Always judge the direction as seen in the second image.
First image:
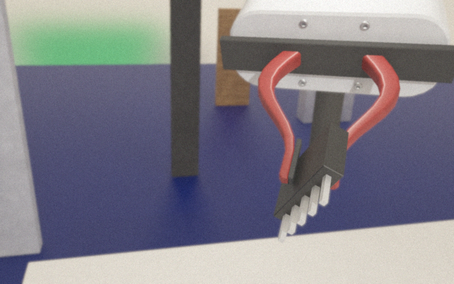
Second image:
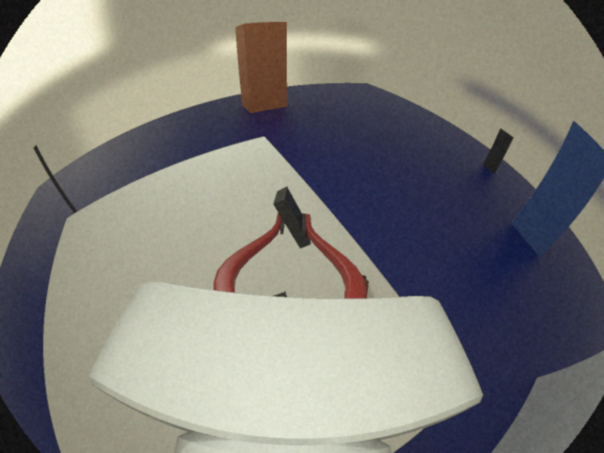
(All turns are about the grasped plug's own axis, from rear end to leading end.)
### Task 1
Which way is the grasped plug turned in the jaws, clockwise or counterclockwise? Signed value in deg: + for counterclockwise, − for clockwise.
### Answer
30
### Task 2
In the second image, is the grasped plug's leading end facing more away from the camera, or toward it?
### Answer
Away
